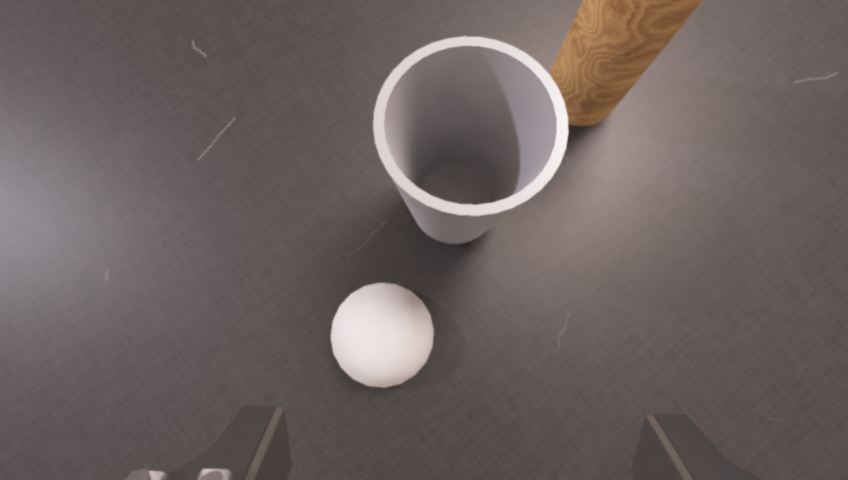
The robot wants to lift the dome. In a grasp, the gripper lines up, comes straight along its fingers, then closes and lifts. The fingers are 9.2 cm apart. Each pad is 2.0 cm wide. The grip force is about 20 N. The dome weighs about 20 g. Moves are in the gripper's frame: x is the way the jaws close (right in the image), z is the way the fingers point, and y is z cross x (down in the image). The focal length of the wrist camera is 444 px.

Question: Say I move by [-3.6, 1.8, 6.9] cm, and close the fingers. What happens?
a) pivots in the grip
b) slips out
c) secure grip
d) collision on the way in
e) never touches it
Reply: e
